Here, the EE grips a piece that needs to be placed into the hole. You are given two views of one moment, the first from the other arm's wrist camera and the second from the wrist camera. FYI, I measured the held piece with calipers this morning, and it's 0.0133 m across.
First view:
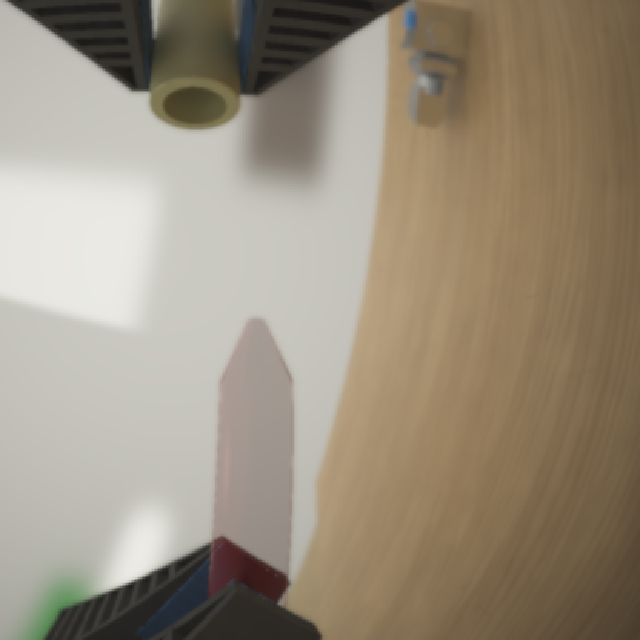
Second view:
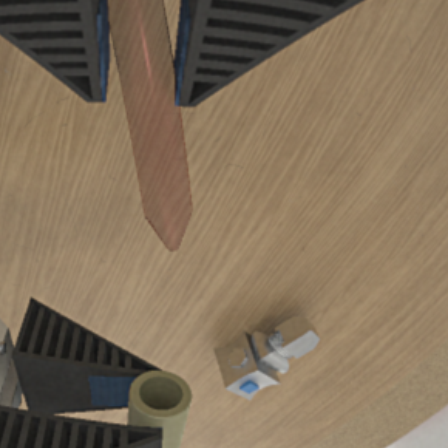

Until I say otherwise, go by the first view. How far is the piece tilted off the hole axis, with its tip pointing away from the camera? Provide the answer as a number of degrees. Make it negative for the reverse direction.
12
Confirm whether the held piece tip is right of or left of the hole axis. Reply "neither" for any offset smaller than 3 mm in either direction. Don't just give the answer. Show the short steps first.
Tip at [256, 320], hole at [194, 106]
Gap along the axis ≈ 47.8 mm
Pushed straight in, it lands at [252, 108]
Its miss has a component of 57.7 px right
Scale that way ≈ 4.4 px/mm
Offset = 57.7 / 4.4 = 13.1 mm
Answer: Right
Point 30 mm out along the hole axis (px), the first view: [190, 229]
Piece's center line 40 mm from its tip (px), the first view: [251, 538]
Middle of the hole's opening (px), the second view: [160, 392]
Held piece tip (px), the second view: [173, 248]
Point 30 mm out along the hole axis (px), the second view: [170, 325]
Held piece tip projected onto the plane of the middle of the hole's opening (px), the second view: [159, 364]
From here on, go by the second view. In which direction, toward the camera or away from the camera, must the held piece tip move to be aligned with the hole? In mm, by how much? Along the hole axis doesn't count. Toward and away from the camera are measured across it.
Toward, 13.0 mm
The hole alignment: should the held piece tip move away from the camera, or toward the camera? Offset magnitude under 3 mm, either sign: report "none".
Toward
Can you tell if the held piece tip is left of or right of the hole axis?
Left
